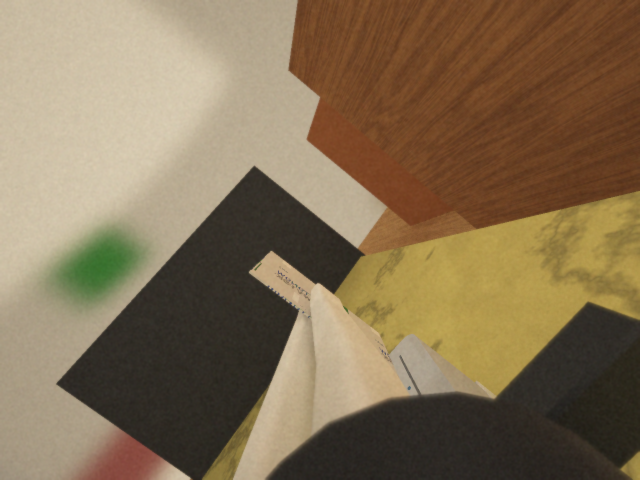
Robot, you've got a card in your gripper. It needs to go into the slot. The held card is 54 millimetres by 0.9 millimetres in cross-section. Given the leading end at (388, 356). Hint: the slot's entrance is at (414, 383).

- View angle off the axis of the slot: 57°
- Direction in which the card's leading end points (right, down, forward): [0.79, 0.61, 0.07]
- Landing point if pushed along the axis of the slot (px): (408, 371)
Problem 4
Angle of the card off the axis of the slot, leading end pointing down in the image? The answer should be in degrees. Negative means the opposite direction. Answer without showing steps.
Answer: -1
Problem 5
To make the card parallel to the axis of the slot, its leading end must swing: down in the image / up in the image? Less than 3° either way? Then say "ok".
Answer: ok
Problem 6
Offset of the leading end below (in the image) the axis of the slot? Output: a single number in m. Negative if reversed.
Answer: -0.003
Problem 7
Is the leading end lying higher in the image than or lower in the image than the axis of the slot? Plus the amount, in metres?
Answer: 0.003 m higher
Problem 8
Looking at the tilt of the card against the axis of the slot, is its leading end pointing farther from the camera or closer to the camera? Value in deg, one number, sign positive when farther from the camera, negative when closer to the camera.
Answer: 0
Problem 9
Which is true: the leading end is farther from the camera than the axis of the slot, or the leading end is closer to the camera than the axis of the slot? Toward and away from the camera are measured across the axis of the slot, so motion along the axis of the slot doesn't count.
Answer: Farther
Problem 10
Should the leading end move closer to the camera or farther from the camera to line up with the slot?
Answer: Closer
